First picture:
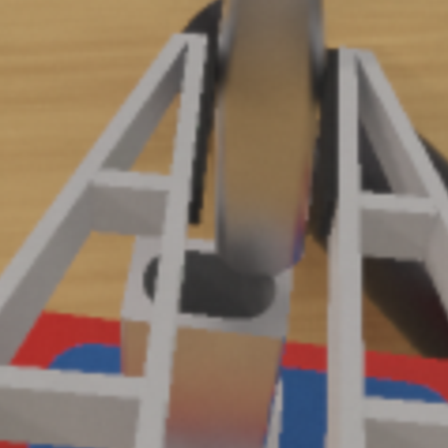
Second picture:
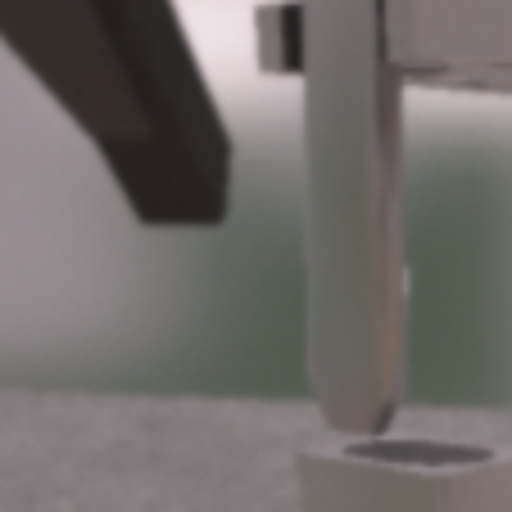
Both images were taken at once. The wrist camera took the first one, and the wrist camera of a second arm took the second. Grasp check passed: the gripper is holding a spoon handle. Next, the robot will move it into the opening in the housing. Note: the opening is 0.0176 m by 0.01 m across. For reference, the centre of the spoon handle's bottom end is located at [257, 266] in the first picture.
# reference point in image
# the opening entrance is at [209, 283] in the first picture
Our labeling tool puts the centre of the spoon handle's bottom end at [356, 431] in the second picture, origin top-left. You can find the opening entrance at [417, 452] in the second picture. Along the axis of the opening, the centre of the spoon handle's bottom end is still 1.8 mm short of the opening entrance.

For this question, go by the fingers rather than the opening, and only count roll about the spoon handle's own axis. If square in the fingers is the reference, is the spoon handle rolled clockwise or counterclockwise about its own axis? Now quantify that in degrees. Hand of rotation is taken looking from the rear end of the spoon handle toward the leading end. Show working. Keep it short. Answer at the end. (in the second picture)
Across its leading end, its midline runs from [347, 433] to [366, 430]
Square in the fingers, that would run from [347, 433] to [366, 430]
So it's rolled about 0°
Final answer: 0°

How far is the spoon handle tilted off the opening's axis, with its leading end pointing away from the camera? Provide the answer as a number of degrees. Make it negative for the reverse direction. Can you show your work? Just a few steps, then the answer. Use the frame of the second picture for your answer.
If it were straight, the spoon handle would be seen about 81° from end-on
It's seen about 80° from end-on
Its rear end leans 81 - 80 = 1° closer to the camera, so its leading end points farther from the camera
Final answer: 1

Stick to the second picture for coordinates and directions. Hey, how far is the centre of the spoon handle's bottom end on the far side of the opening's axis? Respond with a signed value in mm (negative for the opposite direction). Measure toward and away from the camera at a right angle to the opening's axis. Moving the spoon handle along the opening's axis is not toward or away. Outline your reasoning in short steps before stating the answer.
The second picture: leading end at [356, 431], opening at [417, 452]
The first picture: leading end at [257, 266], opening at [209, 283]
Let g be the gap along the axis, d the offset away from the second picture's camera, and s the offset to the right in the second picture
s ≈ -5.8 mm
In the second picture it looks 2.3 mm out along the axis: 0.98 g + 0.18 d = 2.3
In the first picture it looks 6.1 mm across the axis (right is positive): 0.73 d - 0.68 s = 6.1
Solving: g = 1.8 mm, d = 3.0 mm
Final answer: 3.0
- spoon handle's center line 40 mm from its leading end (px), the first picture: [270, 60]
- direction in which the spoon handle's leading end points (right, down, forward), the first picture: [-0.02, 0.68, 0.73]
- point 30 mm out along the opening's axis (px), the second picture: [401, 130]
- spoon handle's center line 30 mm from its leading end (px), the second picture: [353, 112]
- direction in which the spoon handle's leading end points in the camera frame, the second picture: [0.00, 0.95, 0.30]
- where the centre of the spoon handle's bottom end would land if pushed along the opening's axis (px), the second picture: [358, 449]
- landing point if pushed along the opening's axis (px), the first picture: [256, 274]

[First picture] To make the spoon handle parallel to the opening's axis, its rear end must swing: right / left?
right

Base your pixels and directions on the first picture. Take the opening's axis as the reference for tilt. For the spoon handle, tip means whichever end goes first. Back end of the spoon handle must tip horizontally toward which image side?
Right
